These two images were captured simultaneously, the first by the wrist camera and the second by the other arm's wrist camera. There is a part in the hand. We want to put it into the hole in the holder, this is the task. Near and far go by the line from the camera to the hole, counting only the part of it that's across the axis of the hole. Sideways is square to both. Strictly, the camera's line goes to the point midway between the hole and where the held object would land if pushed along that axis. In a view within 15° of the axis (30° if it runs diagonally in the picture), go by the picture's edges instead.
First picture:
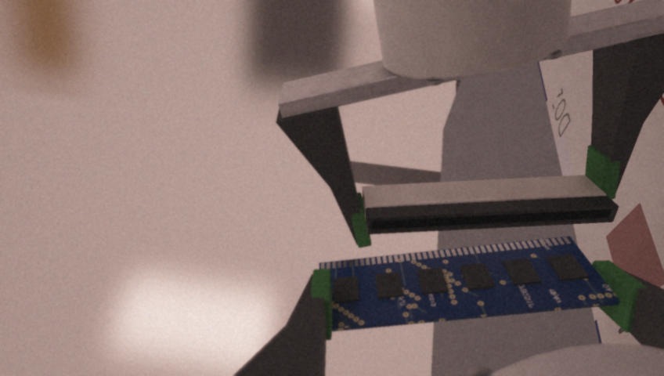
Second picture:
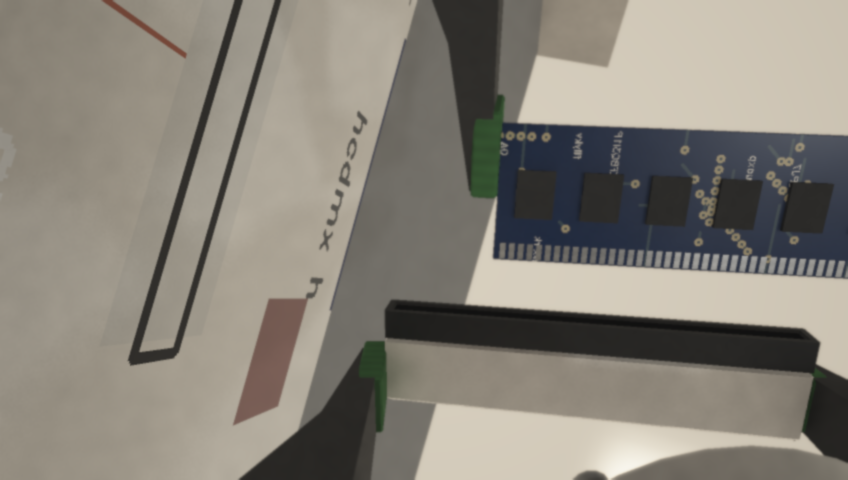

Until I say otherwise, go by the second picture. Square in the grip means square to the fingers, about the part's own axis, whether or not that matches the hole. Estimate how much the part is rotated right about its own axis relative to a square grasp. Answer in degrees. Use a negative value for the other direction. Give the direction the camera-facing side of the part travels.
5.6
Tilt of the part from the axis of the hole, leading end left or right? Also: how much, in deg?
Left, 1.8°
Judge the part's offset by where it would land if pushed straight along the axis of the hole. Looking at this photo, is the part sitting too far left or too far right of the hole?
It's sitting too far right.
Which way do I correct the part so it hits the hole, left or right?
left
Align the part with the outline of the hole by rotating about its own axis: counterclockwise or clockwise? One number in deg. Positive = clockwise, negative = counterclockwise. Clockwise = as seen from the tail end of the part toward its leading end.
5.6
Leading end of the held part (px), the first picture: (441, 251)
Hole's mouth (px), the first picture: (492, 220)
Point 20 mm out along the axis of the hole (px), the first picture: (513, 255)
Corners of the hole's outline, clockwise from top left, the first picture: (372, 222), (612, 210), (609, 218), (372, 230)
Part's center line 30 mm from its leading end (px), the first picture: (464, 317)
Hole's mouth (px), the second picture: (586, 319)
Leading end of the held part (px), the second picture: (691, 269)
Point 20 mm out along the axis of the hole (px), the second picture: (594, 234)
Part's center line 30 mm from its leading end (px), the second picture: (715, 131)
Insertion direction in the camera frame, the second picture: [0.00, 0.96, 0.27]
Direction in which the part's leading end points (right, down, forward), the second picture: [-0.03, 0.96, 0.27]
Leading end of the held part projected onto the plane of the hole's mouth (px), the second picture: (684, 320)
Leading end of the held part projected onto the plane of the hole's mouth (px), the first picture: (433, 229)
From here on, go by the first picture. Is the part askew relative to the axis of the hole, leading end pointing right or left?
Right
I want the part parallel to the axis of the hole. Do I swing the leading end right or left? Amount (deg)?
Left, 1.5°
